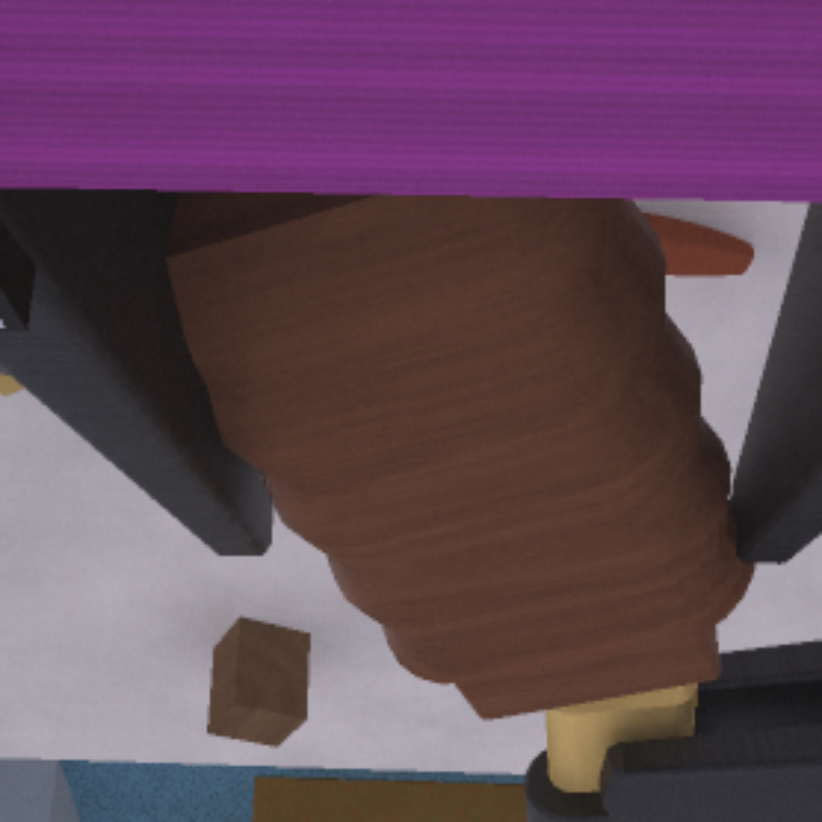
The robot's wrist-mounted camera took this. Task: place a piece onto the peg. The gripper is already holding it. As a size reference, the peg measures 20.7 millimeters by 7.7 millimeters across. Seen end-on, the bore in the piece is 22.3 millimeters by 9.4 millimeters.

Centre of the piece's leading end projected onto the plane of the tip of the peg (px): (594, 704)
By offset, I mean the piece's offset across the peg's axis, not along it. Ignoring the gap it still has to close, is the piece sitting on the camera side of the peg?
Yes
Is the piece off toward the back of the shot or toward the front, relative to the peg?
Toward the front
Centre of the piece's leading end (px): (594, 640)
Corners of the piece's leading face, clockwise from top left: (478, 604), (708, 557), (722, 680), (479, 723)
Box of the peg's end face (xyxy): [558, 664, 683, 693]
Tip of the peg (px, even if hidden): (620, 678)
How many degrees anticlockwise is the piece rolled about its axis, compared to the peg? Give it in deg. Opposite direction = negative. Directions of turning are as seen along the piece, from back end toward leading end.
-5
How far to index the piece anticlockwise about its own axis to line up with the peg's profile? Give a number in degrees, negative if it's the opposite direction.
5
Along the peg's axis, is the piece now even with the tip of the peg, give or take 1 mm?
No
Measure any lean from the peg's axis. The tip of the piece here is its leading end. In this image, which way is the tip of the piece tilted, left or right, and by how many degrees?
Right, 15 degrees
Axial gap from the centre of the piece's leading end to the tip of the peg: 13 mm
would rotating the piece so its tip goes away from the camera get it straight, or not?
no
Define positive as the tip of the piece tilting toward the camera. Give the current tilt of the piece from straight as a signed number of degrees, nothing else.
-11
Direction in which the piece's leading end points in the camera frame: [0.32, 0.47, 0.82]
